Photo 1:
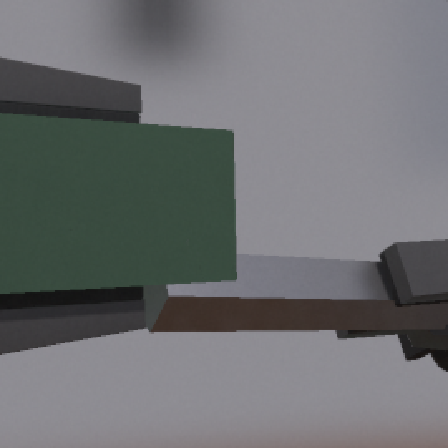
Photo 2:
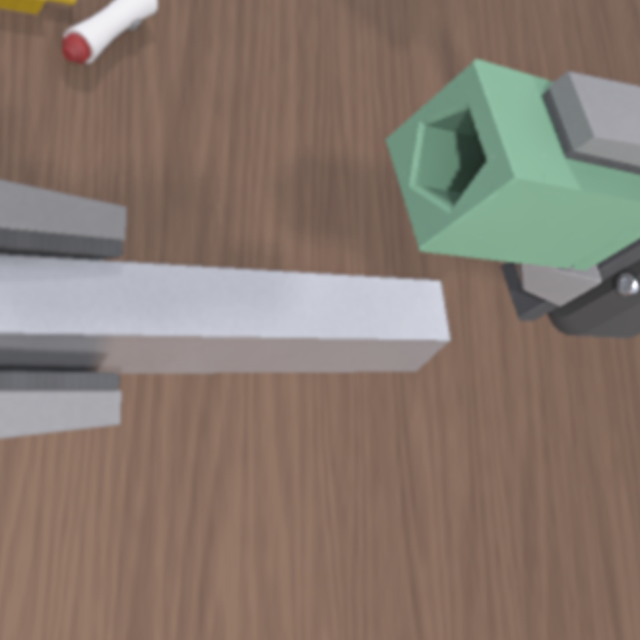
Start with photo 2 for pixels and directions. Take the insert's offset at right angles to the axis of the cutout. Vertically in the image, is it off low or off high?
Low

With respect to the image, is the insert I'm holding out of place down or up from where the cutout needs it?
down

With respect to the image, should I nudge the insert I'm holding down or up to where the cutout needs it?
up

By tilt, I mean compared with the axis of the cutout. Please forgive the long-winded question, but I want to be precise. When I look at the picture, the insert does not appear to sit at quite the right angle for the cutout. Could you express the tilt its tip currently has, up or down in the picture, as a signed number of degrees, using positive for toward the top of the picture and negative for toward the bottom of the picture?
+2°

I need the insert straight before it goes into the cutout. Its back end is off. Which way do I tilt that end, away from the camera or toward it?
Toward the camera.

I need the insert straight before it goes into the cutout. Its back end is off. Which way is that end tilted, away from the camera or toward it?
Away from the camera.

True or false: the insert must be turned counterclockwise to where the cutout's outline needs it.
True

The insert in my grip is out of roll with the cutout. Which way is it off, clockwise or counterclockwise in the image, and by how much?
Clockwise, by 10°.
